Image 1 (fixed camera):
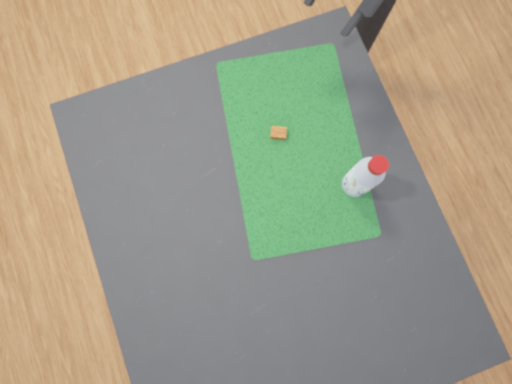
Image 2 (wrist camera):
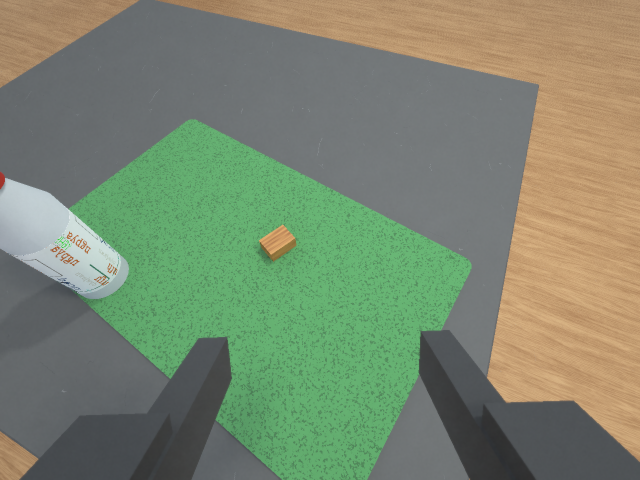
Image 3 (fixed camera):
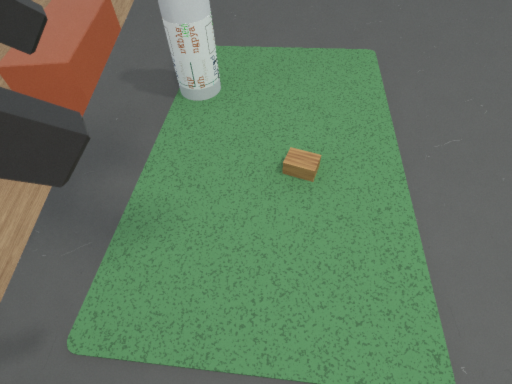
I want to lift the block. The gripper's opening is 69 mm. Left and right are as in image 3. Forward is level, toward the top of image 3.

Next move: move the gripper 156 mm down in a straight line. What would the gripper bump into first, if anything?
Nothing
